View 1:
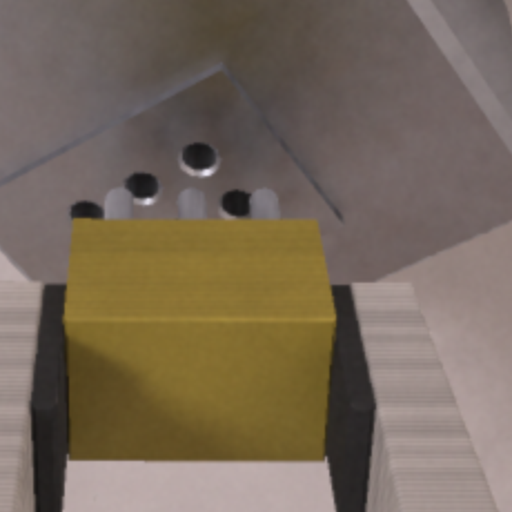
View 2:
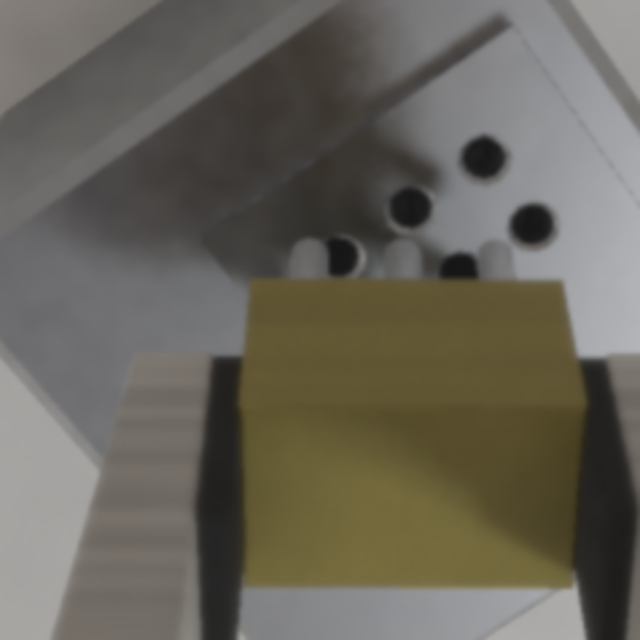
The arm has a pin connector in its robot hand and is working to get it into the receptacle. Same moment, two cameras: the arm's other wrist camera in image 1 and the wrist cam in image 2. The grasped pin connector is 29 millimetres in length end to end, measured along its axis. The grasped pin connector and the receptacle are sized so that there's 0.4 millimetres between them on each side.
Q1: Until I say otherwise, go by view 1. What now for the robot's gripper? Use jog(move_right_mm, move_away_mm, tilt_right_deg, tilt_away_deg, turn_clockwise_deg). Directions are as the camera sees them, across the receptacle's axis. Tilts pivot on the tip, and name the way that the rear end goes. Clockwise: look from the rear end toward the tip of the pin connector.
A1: jog(-3.6, 2.5, -4, 9, -35)
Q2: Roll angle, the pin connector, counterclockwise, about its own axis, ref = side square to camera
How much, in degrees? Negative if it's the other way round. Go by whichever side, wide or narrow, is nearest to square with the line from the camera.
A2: -3
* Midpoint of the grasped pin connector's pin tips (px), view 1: (191, 231)
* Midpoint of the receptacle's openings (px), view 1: (161, 211)
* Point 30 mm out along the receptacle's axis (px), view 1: (140, 403)
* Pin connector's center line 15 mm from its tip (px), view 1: (194, 308)
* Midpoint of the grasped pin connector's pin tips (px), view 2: (401, 293)
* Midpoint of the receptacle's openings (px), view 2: (436, 243)
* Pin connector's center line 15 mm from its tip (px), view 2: (405, 393)
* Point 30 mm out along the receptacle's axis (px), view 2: (483, 392)
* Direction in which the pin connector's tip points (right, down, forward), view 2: [-0.01, -0.46, 0.89]
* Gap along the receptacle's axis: 5.9 mm
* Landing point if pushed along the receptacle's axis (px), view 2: (395, 267)
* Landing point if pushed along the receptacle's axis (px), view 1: (193, 197)
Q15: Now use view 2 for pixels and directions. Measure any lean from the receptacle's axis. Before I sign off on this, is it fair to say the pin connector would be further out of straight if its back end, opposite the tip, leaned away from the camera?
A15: Yes
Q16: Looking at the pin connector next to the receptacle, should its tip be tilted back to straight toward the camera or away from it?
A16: Its tip should be tilted back away from the camera.
